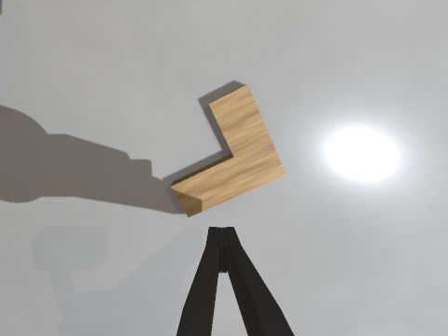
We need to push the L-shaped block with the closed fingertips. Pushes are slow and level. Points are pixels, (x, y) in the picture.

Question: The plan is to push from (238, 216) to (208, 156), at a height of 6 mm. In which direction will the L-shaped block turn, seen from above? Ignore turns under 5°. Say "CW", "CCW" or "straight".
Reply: CW
